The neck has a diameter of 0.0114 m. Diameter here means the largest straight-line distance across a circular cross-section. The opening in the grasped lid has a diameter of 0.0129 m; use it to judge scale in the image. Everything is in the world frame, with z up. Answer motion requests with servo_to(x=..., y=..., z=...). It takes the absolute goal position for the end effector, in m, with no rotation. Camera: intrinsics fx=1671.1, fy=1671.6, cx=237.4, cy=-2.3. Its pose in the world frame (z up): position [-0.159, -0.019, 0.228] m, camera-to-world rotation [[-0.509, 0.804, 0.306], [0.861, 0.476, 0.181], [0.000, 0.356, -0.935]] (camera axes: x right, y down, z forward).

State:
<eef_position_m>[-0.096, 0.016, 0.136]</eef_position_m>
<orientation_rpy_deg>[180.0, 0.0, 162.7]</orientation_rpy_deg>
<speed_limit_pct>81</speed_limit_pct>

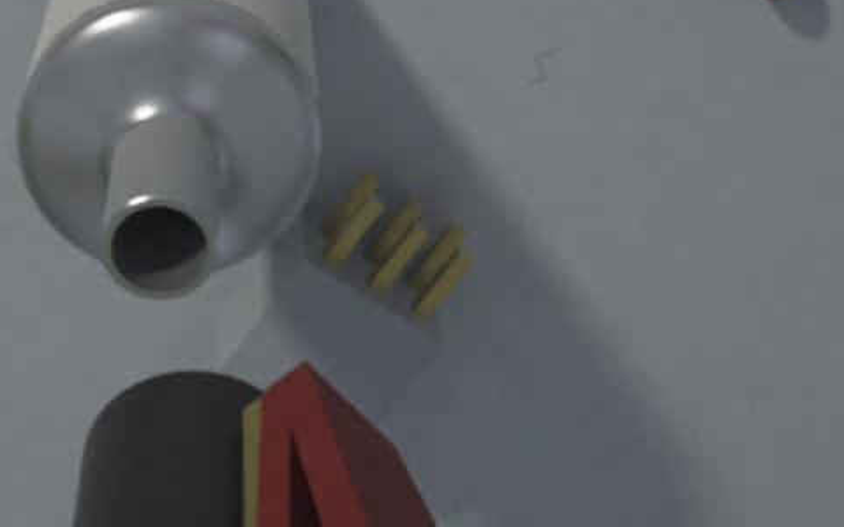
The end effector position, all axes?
[-0.096, 0.016, 0.136]
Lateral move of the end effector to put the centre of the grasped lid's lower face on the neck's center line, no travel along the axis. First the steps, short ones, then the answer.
Now at [-0.096, 0.016, 0.136]
Move by [0.009, 0.000, 0.000]
x: -0.096 + 0.009 = -0.087
y: 0.016 + 0.000 = 0.016
z: 0.136 + 0.000 = 0.136
Final answer: servo_to(x=-0.087, y=0.016, z=0.136)
